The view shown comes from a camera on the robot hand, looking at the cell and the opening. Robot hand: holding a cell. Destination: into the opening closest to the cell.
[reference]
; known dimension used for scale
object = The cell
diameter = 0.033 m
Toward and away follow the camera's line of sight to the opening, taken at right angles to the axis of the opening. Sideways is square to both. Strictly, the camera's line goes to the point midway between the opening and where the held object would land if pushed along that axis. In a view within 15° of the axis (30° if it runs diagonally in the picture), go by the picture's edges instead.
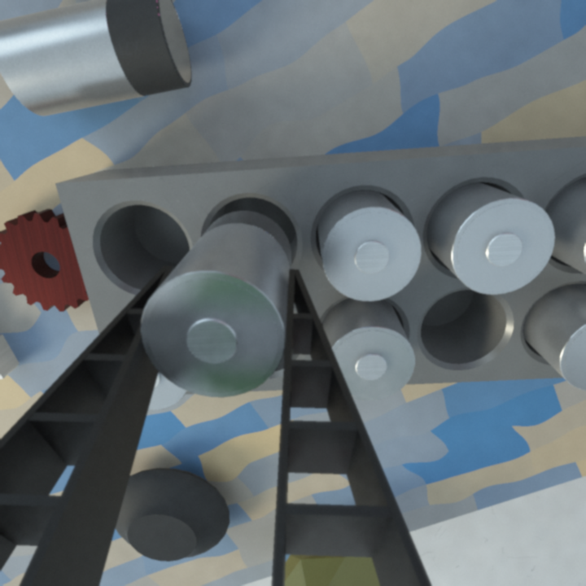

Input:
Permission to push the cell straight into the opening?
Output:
Yes. It's lined up and straight, so guide it straight in.
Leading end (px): [246, 255]
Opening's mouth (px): [251, 244]
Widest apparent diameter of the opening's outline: 93 px
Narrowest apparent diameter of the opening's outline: 87 px
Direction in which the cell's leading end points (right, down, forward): [0.02, -0.40, 0.92]
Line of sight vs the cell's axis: 20°
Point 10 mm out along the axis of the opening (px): [248, 252]
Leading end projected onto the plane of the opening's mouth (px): [250, 246]
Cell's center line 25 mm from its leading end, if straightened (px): [236, 281]
